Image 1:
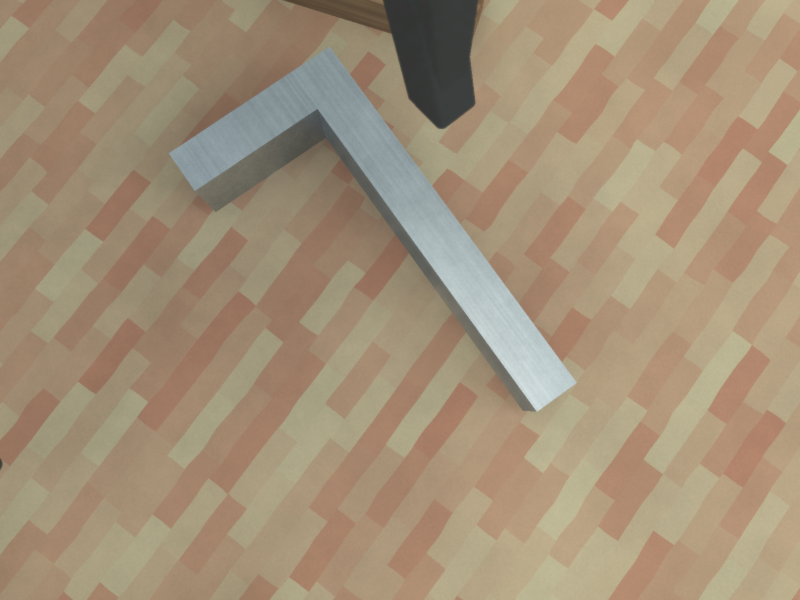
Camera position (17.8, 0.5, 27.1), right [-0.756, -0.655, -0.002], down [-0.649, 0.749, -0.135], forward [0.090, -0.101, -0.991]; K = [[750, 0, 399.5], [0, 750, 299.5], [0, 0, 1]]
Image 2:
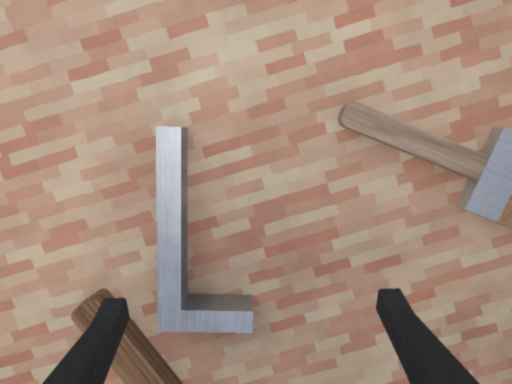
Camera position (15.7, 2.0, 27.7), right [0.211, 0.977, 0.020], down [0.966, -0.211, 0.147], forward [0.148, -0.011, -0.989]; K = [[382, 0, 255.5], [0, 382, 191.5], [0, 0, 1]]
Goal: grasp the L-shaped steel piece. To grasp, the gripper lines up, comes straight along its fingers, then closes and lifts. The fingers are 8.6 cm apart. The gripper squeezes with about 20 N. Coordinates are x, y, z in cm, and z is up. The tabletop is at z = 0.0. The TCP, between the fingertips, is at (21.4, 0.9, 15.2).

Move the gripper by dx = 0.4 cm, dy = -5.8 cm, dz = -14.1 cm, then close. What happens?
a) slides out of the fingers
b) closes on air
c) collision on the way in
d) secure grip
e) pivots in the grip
d

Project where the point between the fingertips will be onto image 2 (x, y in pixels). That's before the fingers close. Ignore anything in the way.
(172, 239)

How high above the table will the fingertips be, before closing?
1.1 cm

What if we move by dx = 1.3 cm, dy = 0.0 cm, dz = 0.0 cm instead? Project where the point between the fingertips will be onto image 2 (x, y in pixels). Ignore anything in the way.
(261, 338)

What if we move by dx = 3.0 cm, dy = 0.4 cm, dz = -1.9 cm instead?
(276, 350)

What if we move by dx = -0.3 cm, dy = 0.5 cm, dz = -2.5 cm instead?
(261, 268)

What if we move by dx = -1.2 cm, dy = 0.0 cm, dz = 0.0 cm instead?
(246, 272)
